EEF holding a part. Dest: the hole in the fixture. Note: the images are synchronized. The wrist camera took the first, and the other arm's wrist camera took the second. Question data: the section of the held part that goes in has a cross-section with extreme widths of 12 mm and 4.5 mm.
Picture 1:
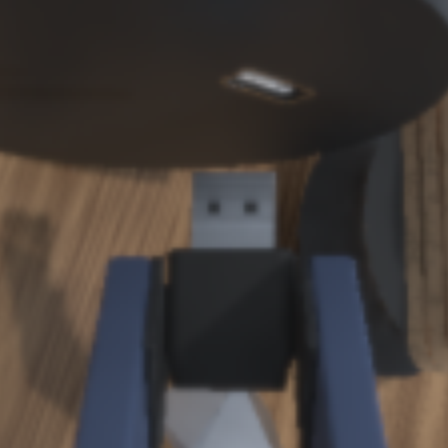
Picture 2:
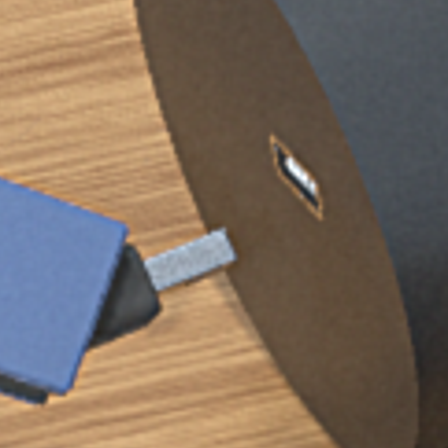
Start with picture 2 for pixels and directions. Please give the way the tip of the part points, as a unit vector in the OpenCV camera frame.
[0.88, -0.38, 0.28]
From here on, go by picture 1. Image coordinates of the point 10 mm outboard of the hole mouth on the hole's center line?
[268, 152]
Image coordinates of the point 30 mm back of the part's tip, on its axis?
[229, 380]
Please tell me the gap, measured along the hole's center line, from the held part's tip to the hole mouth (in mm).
12.0 mm
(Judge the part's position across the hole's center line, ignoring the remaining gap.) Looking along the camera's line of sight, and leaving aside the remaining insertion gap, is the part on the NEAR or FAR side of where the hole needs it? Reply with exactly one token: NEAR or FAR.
FAR
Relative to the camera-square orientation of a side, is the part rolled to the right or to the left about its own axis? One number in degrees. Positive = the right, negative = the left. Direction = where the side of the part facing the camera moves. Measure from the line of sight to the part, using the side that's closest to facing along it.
-3
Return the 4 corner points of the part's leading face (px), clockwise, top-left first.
[191, 170], [274, 171], [273, 179], [194, 179]
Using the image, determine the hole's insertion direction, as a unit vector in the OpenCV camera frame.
[0.01, -0.96, 0.27]
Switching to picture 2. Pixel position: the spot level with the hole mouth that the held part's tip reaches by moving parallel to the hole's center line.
[303, 217]
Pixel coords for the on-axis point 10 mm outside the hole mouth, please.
[229, 204]
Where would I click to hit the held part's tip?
[223, 250]
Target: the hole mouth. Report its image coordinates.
[296, 176]
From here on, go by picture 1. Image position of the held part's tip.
[233, 175]
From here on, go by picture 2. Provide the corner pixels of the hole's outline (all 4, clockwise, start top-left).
[273, 139], [314, 184], [320, 215], [279, 169]
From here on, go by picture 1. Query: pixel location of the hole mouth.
[268, 87]
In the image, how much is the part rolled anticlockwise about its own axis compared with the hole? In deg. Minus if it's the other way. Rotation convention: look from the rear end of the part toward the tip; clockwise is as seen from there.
+43
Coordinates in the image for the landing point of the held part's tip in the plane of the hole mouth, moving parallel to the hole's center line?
[234, 99]
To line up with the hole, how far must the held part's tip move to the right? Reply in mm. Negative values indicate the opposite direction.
+5.2
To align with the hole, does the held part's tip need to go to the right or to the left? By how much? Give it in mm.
Right, 5.2 mm
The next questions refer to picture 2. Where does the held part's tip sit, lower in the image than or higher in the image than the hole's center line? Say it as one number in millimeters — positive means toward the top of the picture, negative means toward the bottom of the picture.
-5.4
